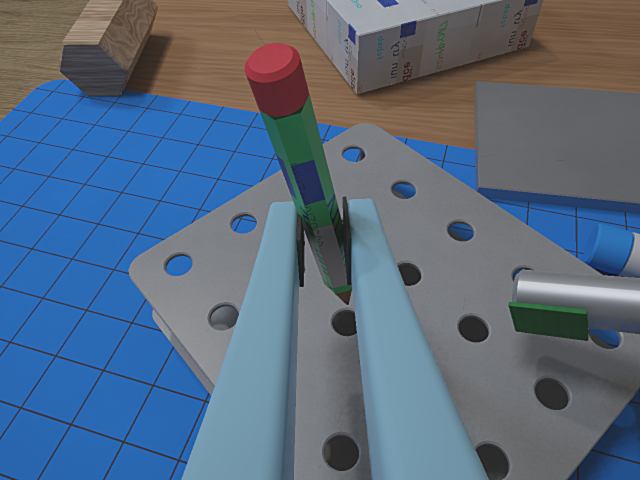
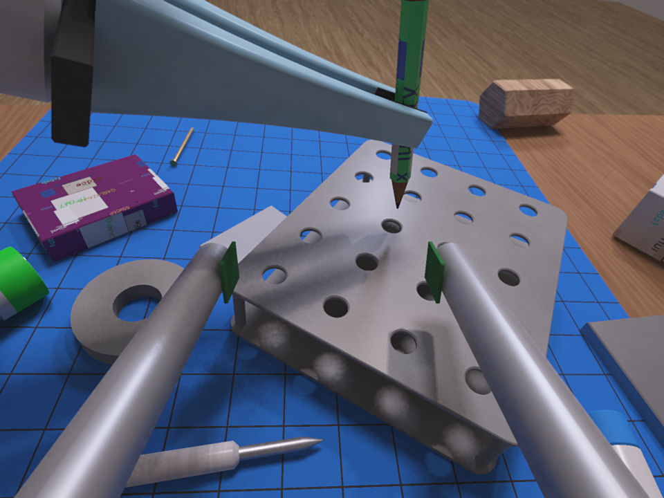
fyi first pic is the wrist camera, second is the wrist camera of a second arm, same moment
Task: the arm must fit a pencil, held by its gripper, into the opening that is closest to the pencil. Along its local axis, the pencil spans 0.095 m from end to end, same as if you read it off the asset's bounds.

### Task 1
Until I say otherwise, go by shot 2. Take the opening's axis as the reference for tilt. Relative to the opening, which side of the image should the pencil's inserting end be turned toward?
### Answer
Left
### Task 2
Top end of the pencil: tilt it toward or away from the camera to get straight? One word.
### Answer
toward
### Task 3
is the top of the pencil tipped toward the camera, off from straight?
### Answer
no
